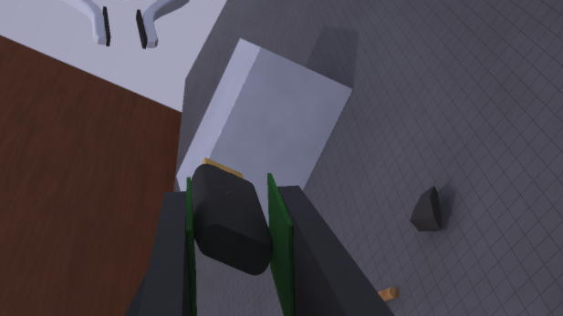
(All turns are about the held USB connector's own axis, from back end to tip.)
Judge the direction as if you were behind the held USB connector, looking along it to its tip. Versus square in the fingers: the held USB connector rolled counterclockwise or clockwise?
Clockwise
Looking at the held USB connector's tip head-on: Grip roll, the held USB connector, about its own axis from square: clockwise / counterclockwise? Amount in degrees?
27.8° counterclockwise
